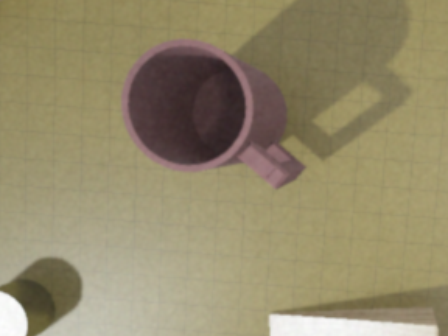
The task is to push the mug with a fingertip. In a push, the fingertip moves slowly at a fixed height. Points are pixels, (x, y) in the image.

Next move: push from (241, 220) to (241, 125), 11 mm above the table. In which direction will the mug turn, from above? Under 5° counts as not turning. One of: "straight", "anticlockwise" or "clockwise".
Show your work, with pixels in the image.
In the image, it goes mostly up.
The center of mass is at (227, 118). Projected to the push's height, it's at (241, 119).
The push's line passes through the center of mass.
Pushing up, through the center of mass, slides it with almost no turn.
Answer: straight
